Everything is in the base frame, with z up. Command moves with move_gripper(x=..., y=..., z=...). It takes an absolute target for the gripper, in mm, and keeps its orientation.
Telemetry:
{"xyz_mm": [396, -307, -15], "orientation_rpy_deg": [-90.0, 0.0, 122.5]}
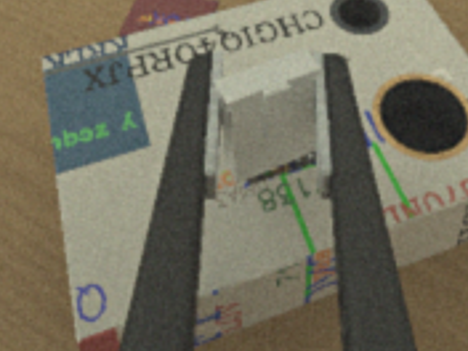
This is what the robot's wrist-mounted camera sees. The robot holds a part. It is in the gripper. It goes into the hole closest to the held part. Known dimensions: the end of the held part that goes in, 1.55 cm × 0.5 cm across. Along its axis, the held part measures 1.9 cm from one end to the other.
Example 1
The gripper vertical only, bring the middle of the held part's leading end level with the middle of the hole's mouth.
move_gripper(x=396, y=-307, z=-20)

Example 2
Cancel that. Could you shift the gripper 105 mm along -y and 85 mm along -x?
move_gripper(x=311, y=-412, z=-15)
